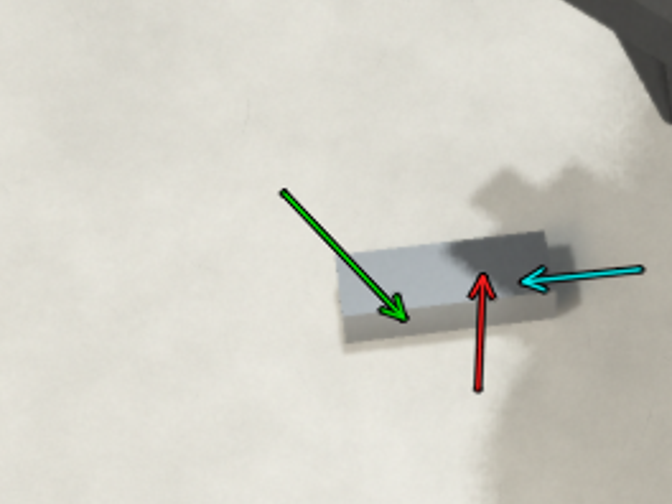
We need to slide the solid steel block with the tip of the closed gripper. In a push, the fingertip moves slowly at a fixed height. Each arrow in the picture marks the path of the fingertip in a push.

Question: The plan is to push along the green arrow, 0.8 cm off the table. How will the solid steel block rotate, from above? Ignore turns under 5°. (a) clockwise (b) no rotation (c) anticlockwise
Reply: c
